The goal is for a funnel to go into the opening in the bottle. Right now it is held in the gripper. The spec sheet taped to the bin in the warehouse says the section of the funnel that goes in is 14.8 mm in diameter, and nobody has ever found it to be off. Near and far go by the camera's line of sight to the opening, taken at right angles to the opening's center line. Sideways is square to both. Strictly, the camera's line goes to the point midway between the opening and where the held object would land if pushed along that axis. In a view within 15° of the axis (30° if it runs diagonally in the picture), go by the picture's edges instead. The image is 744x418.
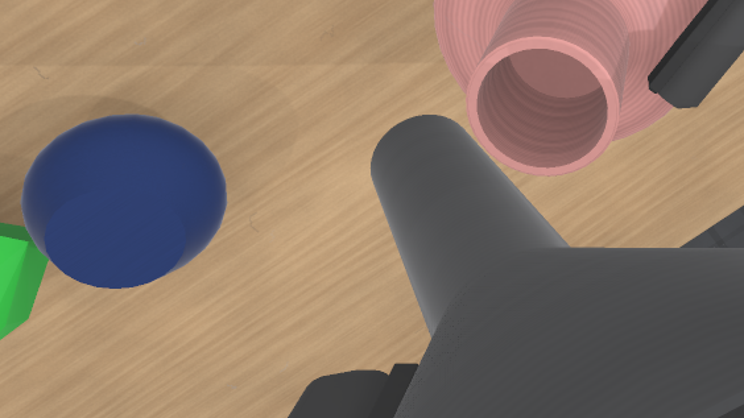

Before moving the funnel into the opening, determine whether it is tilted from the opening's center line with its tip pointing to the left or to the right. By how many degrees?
left, 26 degrees
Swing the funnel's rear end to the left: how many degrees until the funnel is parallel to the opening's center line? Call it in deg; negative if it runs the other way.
+26
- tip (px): (423, 162)
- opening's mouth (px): (542, 109)
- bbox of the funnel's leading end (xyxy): [370, 114, 473, 208]
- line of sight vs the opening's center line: 26 degrees
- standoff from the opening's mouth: 17 mm
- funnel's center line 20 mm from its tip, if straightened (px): (369, 261)
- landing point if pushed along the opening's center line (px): (456, 100)
